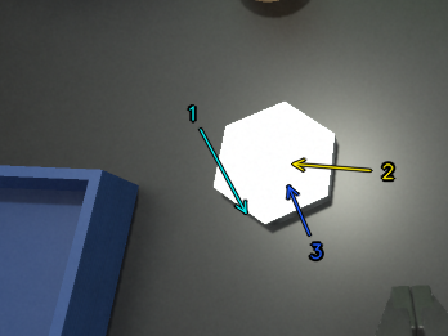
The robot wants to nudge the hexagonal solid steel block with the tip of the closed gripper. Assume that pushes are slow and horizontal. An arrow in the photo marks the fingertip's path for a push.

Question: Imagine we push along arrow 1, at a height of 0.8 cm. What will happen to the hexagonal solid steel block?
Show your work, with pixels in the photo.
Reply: The push goes from [200, 129] to [245, 212].
In the photo, it goes mostly down.
The center of mass is at [277, 163].
The push's line passes left of the center of mass.
Pushing down, left of the center of mass, turns it counterclockwise.
Answer: It slides, and turns counterclockwise by about 30° (seen from above).
